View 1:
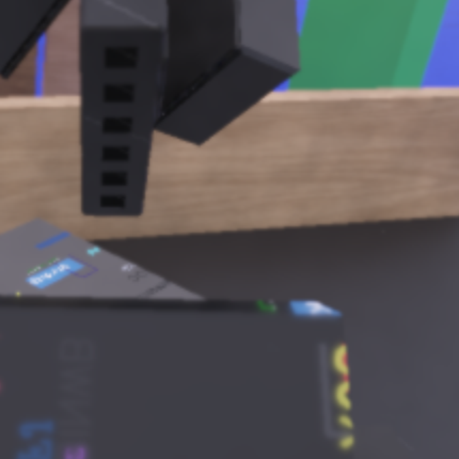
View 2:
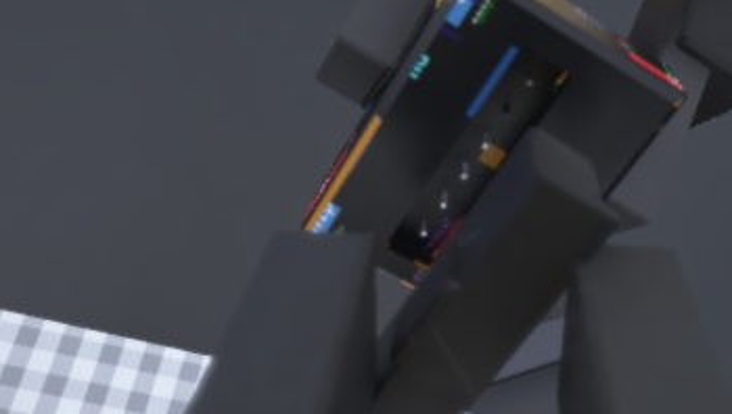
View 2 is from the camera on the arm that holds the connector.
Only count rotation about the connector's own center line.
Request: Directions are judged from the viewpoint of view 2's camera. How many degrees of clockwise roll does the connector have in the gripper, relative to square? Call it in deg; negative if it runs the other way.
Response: 30
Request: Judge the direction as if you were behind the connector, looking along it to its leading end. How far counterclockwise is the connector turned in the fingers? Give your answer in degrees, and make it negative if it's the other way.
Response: -30
